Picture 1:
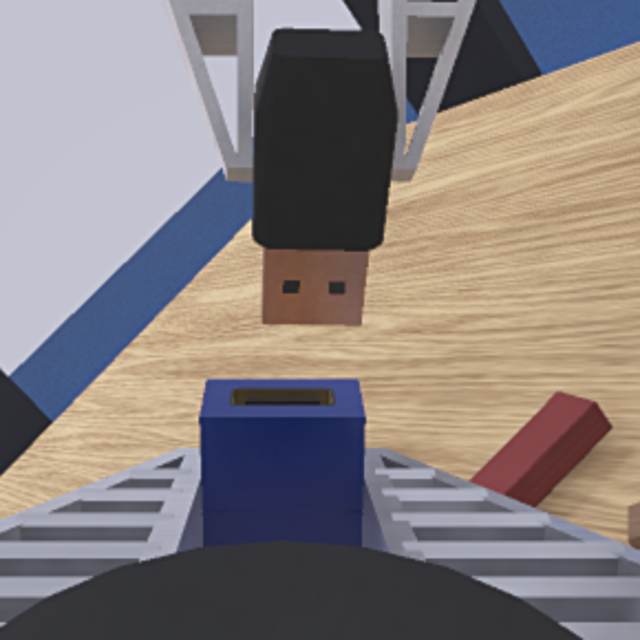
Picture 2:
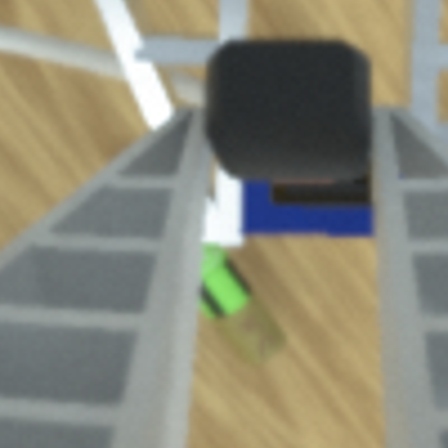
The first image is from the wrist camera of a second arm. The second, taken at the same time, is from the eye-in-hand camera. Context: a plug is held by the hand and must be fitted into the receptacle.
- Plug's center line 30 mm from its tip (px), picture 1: (327, 75)
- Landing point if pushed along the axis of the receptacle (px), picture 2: (298, 151)
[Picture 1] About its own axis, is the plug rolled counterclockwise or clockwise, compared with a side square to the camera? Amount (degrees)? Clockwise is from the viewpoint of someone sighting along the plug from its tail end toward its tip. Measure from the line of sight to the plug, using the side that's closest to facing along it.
Counterclockwise, 4°
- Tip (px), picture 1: (310, 315)
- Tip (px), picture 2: (298, 162)
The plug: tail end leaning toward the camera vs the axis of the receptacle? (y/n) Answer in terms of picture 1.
Yes
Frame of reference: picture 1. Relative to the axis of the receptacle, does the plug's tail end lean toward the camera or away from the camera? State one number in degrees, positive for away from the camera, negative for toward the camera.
-19
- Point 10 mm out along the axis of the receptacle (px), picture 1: (282, 323)
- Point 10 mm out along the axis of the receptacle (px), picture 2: (329, 194)
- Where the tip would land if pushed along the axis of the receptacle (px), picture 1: (309, 408)
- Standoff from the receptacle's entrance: 12.2 mm
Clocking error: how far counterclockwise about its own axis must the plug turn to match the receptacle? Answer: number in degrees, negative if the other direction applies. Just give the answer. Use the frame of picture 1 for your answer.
-1
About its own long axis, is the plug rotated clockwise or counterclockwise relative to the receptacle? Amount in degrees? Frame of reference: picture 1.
Counterclockwise, 1°
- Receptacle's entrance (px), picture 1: (282, 396)
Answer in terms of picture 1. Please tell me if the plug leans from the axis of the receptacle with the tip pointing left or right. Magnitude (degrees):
Left, 2°
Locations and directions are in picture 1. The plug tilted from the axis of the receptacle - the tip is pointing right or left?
Left
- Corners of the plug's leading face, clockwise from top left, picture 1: (261, 303), (358, 305), (361, 327), (261, 325)
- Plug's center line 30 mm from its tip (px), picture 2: (286, 88)
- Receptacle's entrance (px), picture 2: (327, 182)
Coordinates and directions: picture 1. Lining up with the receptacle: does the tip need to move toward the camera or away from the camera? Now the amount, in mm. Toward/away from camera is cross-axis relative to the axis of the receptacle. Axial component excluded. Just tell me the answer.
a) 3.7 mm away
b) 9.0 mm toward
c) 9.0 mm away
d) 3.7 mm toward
a
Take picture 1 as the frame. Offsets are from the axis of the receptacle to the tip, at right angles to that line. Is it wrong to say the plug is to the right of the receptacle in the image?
No
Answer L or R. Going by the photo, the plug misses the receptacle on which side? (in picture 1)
R
